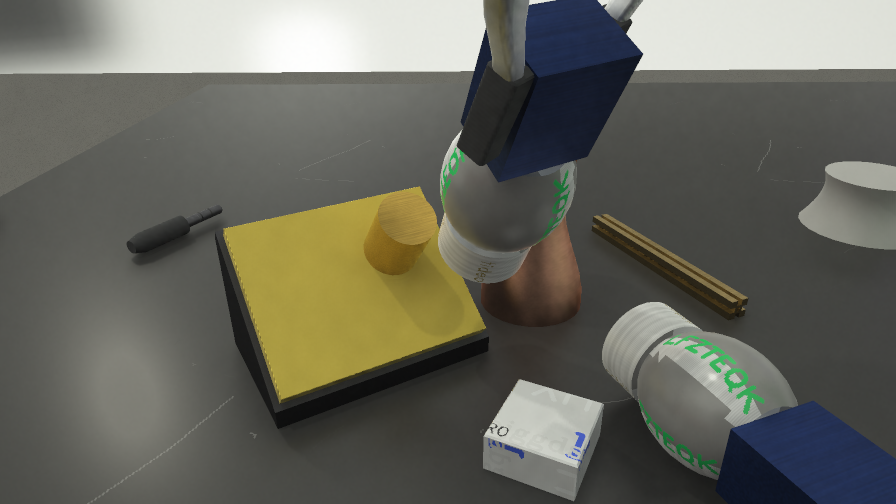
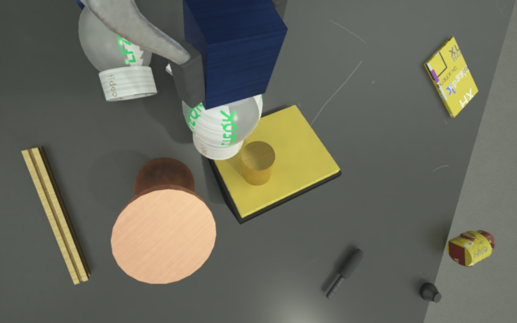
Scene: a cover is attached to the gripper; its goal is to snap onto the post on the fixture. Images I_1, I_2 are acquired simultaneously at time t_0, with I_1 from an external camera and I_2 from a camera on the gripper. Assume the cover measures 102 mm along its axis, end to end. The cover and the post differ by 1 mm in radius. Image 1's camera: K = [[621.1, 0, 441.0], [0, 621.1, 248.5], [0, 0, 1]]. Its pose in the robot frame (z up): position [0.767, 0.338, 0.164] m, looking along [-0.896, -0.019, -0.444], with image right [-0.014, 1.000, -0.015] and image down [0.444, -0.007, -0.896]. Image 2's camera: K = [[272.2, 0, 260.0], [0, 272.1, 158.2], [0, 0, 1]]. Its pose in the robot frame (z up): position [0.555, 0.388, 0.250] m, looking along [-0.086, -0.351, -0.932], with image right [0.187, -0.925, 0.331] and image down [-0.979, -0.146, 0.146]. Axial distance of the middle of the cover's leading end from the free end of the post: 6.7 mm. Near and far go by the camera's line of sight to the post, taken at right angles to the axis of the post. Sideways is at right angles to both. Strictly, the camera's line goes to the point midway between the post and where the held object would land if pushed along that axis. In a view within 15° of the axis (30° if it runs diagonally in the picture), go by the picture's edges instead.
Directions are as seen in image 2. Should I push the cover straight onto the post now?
Not yet. Tilt the cover's rear end 8° left and 4° away from the camera, pivoting on its leading end. Shift the cover 28.3 mm right and 11.7 mm towards the camera. Then push it straight on.
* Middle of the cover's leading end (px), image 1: (481, 244)
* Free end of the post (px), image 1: (407, 217)
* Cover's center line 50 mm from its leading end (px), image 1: (514, 162)
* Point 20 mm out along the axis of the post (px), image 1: (421, 190)
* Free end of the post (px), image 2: (258, 155)
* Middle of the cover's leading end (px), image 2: (218, 137)
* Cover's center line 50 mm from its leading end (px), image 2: (224, 94)
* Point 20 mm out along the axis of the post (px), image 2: (260, 140)
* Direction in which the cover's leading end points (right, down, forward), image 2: [-0.20, 0.40, 0.89]
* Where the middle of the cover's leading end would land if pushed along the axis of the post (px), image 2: (219, 142)
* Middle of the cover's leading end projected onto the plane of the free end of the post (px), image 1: (475, 252)
